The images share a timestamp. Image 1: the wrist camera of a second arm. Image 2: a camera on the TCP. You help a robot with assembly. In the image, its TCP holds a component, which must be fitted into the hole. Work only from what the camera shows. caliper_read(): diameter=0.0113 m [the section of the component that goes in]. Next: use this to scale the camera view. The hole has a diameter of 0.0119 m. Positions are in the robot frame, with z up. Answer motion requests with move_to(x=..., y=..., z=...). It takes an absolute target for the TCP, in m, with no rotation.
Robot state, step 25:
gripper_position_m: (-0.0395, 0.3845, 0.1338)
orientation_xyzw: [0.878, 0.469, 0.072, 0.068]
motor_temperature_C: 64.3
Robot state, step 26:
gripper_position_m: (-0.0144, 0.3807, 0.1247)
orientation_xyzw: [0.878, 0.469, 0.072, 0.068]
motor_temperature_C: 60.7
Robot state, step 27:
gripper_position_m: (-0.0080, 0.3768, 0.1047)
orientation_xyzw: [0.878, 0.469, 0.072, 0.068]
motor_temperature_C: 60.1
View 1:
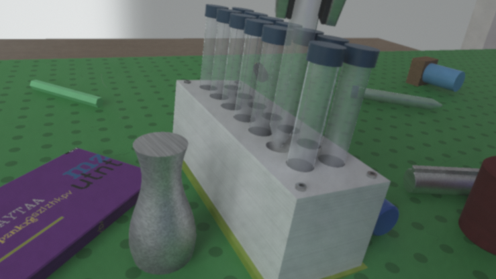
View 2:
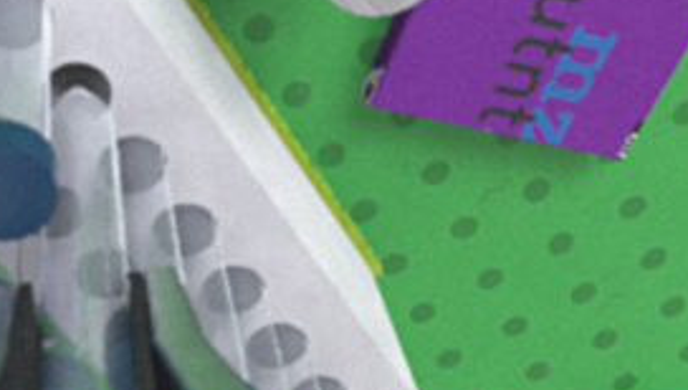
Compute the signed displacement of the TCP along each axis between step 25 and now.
(0.0315, -0.0077, -0.0291)
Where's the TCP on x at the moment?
-0.0080
